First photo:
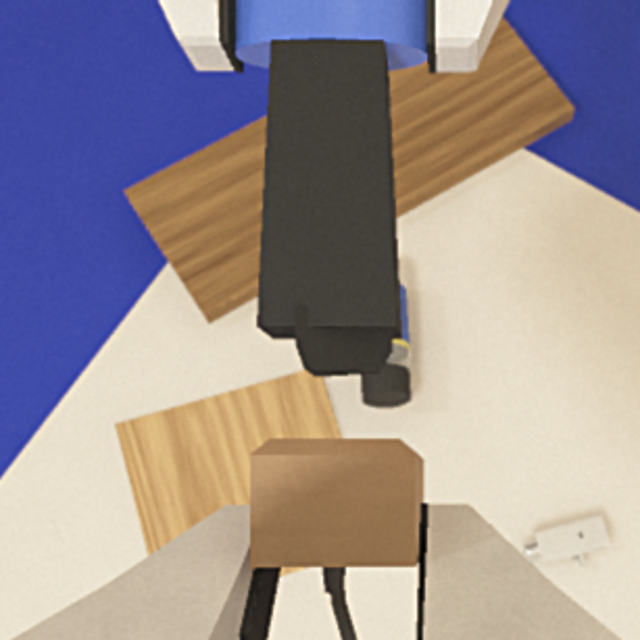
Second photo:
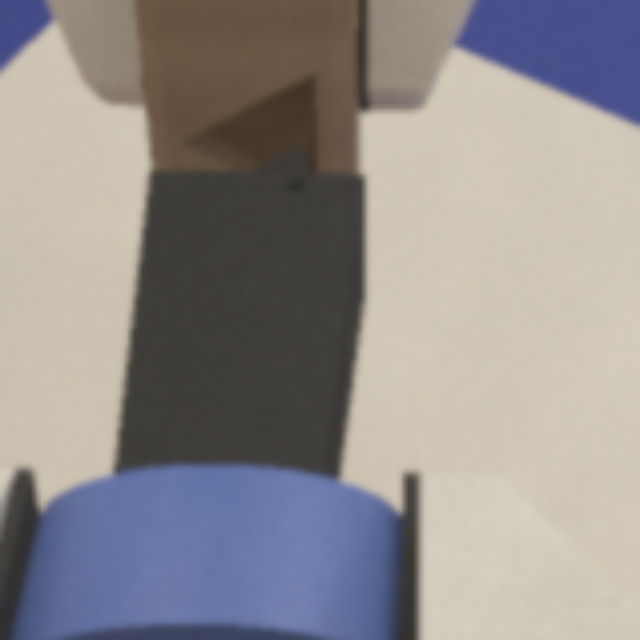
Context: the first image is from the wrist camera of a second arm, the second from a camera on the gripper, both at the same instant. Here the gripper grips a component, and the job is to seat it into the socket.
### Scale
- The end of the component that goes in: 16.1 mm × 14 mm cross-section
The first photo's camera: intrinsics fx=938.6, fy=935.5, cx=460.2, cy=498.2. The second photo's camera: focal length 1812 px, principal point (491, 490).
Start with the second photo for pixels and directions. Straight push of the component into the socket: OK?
Yes. It's lined up and straight, so push it straight in.
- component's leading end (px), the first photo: (333, 373)
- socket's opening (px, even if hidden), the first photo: (333, 443)
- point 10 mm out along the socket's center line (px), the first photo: (333, 379)
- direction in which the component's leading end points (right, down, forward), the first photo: [0.00, 1.00, 0.02]
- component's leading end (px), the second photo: (264, 199)
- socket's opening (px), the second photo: (271, 144)
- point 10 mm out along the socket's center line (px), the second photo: (265, 194)
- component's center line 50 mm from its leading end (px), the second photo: (222, 529)
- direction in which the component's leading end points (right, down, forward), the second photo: [-0.02, -0.66, 0.75]
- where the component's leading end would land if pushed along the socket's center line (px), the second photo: (271, 144)
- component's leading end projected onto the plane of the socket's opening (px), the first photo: (333, 443)
